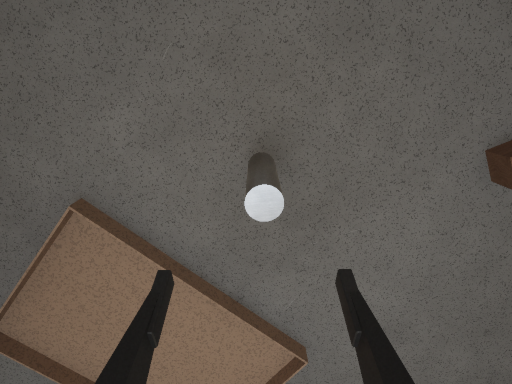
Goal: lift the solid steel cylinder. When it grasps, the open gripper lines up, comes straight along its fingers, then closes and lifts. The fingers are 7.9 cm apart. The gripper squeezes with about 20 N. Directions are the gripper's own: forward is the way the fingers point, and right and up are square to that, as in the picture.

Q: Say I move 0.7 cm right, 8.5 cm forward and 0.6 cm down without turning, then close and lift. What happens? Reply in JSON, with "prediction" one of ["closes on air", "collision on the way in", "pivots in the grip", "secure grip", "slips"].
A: {"prediction": "secure grip"}

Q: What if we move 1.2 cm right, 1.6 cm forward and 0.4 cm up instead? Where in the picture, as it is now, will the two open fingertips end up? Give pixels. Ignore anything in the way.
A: (200, 247) and (352, 246)

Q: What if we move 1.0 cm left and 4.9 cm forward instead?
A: (175, 214) and (303, 213)
